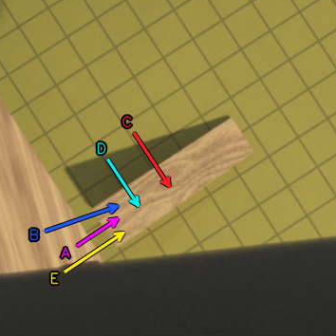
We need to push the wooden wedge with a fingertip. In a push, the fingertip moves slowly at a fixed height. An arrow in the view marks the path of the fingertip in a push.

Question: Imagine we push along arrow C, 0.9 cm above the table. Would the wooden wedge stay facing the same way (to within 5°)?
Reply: No
